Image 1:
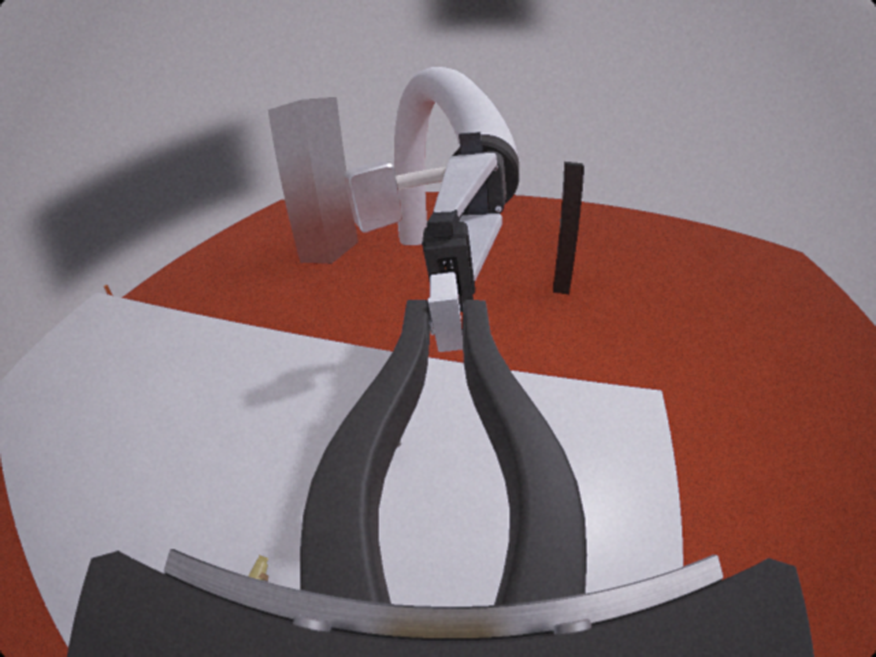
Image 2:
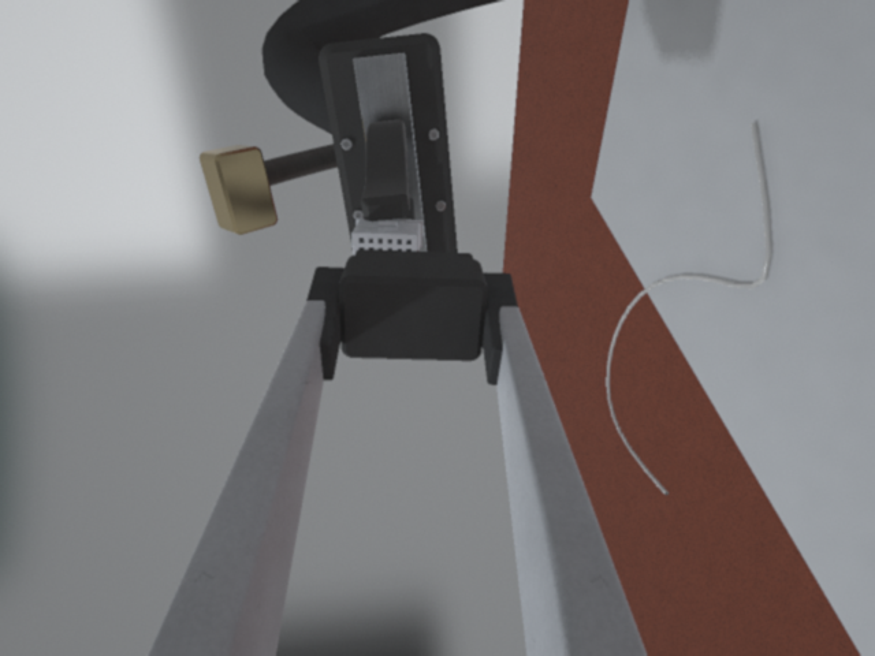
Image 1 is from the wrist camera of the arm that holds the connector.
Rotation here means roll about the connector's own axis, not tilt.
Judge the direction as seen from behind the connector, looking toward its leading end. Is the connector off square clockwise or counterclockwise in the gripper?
Counterclockwise
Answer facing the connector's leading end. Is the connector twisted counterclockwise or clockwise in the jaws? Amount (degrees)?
Clockwise, 7 deg
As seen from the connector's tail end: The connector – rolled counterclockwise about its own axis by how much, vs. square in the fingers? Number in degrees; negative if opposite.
+7
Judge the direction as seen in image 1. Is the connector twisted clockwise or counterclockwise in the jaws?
Counterclockwise
